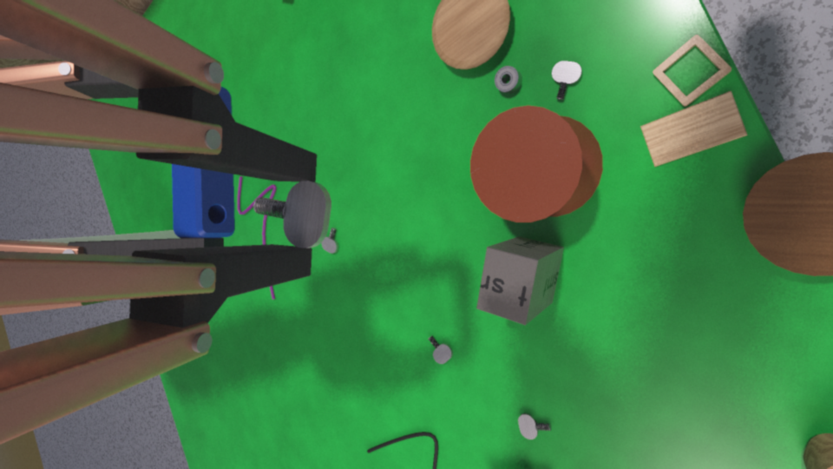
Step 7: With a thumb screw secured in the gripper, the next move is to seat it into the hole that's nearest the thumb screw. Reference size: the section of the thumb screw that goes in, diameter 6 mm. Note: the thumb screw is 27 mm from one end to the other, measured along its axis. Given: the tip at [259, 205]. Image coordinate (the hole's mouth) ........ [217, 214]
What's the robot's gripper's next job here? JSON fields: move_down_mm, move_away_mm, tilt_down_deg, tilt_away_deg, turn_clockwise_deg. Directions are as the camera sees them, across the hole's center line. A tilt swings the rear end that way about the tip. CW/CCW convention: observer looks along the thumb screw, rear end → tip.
{"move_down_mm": 1.7, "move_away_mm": 2.0, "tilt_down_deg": -13, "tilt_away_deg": -9, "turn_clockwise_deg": 0}

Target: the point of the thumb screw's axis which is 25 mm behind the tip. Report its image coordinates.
[320, 217]

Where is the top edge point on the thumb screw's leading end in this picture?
[259, 197]

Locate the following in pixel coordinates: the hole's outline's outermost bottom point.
[218, 223]

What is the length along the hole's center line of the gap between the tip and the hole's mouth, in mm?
26.3 mm

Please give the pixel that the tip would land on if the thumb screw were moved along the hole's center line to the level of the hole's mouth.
[212, 210]

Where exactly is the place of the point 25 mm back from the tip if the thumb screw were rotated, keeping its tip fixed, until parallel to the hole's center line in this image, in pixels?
[312, 199]
